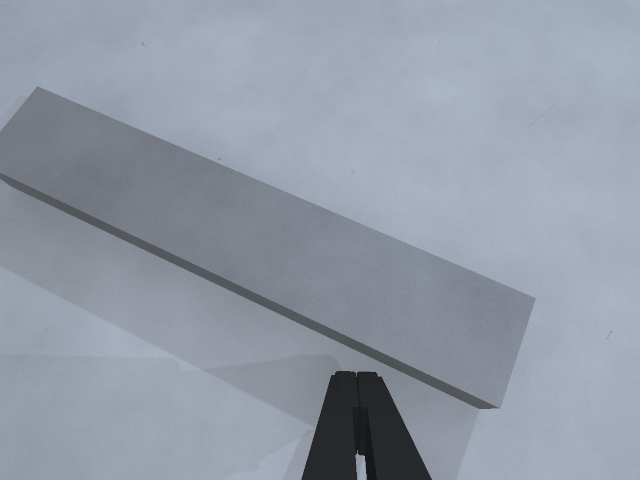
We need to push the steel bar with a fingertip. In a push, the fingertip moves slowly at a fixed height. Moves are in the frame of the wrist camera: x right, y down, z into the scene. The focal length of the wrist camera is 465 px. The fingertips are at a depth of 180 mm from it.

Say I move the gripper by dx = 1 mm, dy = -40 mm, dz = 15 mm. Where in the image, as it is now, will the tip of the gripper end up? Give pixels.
(355, 287)

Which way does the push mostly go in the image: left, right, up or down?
up

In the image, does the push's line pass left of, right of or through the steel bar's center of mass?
Right of it

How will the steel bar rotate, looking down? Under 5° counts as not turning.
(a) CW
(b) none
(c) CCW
c
